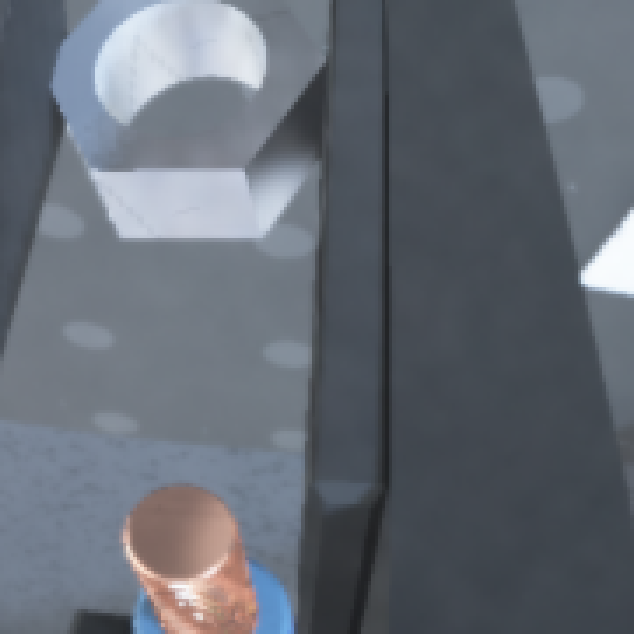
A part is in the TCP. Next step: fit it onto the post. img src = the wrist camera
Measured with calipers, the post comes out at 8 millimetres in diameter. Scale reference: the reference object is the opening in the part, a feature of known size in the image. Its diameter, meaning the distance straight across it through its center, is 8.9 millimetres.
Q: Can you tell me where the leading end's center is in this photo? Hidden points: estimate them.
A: (202,140)
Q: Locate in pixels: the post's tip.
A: (179,532)
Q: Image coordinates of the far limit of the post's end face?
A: (168,485)
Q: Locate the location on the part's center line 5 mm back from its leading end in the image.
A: (186,85)
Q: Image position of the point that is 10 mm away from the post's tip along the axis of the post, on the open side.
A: (158,474)
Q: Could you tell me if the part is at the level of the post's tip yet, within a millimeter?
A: no
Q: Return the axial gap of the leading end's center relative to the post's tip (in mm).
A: 30 mm
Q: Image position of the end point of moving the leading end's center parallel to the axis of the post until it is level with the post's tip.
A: (249,399)
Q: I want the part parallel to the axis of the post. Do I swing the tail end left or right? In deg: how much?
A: right, 4°
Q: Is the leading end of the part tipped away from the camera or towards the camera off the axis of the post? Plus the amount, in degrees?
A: away, 4°
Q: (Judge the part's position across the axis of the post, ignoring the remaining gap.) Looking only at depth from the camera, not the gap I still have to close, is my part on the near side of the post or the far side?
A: It's on the far side.
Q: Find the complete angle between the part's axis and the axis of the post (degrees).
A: 6°
